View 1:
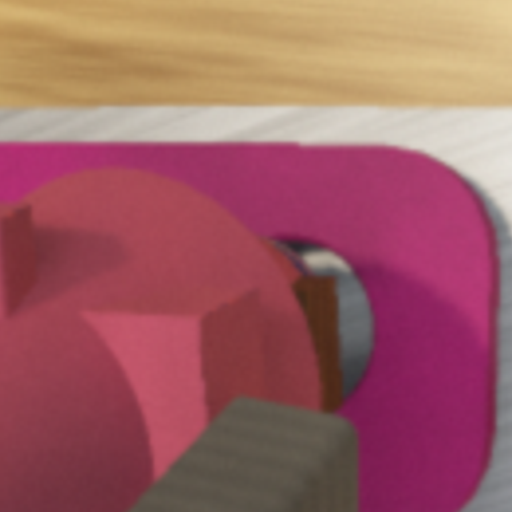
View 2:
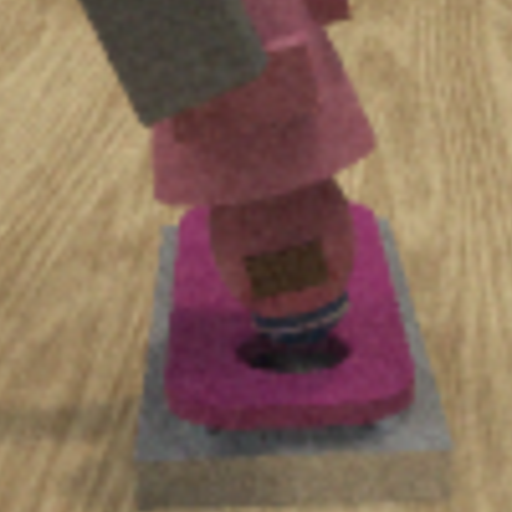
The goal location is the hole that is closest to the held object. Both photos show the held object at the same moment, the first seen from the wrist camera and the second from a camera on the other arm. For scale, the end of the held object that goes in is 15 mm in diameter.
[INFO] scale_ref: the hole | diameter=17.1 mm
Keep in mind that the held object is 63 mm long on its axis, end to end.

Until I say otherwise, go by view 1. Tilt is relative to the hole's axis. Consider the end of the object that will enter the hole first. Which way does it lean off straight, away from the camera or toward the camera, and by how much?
Toward the camera, 3°
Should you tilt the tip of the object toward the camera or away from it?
away
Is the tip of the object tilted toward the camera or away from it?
toward
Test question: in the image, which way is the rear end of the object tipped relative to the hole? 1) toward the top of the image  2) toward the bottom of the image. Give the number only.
2
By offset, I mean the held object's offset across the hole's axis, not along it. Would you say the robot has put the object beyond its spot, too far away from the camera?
Yes
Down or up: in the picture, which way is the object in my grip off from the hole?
up
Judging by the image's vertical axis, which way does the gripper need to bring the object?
Down
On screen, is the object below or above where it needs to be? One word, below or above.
above
